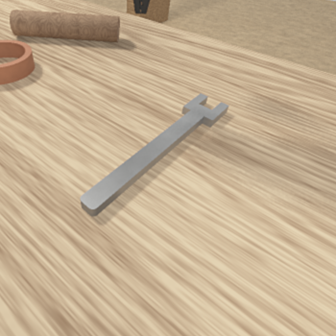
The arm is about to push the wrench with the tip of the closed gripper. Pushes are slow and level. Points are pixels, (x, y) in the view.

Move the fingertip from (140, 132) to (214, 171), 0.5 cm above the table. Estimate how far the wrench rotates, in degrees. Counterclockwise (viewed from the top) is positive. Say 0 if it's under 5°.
38
